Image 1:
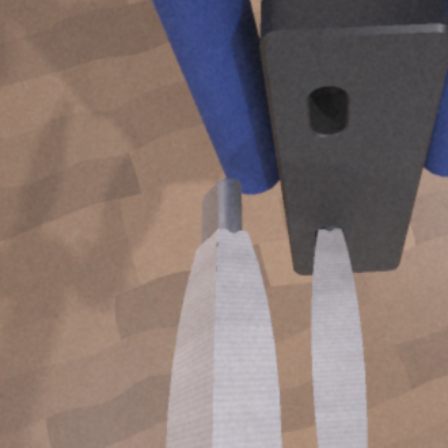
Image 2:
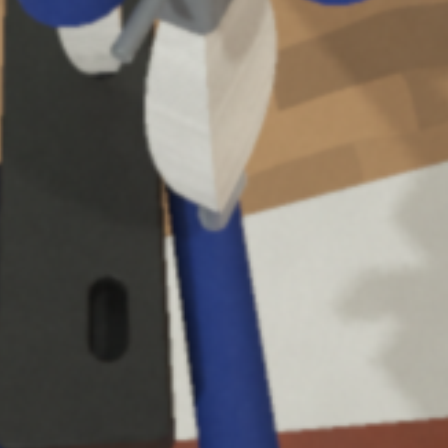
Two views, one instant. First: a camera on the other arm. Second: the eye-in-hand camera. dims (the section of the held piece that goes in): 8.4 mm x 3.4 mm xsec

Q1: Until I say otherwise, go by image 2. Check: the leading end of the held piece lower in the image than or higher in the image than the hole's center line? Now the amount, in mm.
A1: Higher, 13 mm

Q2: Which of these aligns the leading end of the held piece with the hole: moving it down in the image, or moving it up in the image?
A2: Down

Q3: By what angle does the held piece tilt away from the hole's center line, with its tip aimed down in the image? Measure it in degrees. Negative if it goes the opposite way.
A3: 5

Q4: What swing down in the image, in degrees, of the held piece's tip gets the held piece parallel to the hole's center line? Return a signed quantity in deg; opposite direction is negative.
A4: -5

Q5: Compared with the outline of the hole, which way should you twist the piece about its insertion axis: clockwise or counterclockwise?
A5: Twist it counterclockwise.

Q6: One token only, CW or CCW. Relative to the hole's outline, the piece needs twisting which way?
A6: CCW
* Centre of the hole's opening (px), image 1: (328, 113)
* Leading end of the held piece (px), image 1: (221, 191)
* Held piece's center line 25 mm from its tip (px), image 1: (220, 399)
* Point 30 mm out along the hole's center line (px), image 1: (346, 384)
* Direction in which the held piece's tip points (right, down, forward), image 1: [-0.10, -0.85, 0.52]
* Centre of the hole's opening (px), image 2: (107, 317)
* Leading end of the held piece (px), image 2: (223, 200)
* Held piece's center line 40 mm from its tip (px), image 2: (208, 29)
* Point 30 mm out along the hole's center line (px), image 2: (85, 246)
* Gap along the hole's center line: 3 mm
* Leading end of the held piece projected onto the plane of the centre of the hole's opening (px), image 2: (222, 208)
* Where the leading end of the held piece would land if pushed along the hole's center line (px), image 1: (223, 172)

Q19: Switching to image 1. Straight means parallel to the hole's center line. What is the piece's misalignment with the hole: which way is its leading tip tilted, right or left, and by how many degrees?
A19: Left, 3 degrees

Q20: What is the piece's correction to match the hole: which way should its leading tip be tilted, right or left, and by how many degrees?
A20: Right, 3 degrees
